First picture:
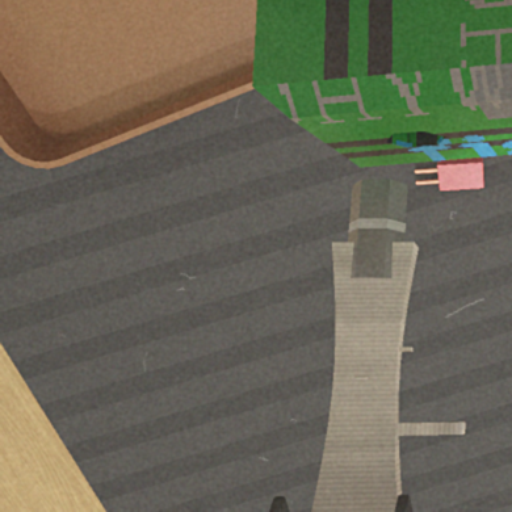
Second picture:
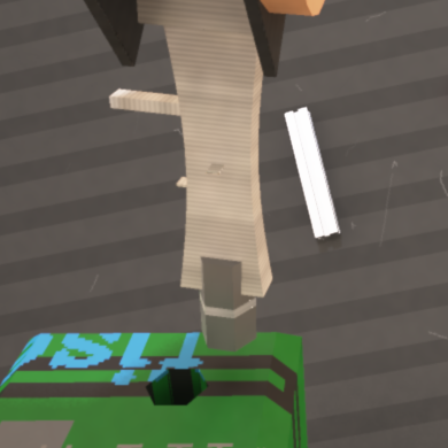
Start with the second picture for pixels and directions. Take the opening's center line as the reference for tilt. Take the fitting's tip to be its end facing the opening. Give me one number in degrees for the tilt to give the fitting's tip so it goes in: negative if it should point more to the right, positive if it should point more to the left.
-3°

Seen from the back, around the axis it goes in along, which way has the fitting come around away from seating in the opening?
Clockwise

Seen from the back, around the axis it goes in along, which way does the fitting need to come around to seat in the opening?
Counterclockwise

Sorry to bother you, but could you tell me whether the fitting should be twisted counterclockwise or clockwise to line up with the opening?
Counterclockwise

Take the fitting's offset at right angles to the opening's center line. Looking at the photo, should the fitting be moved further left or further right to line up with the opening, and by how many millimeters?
Further left, 5 mm

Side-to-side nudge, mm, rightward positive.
-5 mm

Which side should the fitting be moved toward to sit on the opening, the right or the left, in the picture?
left

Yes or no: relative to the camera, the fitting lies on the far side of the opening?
Yes

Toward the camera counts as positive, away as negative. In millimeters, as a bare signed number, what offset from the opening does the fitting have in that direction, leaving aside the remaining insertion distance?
-2

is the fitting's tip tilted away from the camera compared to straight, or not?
yes

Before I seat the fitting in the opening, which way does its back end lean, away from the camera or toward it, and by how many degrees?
Toward the camera, by 2 degrees.
